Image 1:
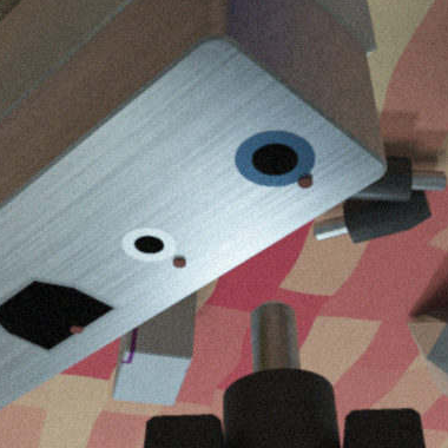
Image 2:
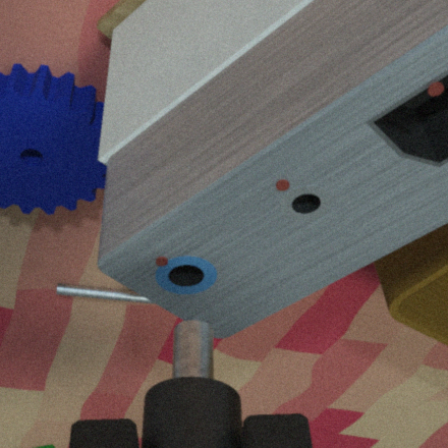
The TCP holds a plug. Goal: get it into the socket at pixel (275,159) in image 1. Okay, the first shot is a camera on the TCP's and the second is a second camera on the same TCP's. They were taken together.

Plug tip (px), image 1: [272, 309]
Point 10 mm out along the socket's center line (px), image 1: [276, 220]
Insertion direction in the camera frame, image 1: [-0.02, -0.66, 0.75]
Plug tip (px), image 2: [193, 326]
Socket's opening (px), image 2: [186, 275]
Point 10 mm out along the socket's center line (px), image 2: [187, 327]
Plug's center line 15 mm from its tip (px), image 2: [192, 432]
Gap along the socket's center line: 16 mm
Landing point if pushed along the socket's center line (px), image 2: [190, 238]
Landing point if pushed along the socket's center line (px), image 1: [270, 208]
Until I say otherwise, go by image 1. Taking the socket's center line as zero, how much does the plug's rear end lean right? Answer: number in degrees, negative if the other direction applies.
2.4
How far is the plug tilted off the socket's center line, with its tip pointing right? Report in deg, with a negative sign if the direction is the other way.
-2.4
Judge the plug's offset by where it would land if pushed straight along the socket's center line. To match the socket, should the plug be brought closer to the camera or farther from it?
Closer
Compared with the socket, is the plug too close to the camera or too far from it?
Too far
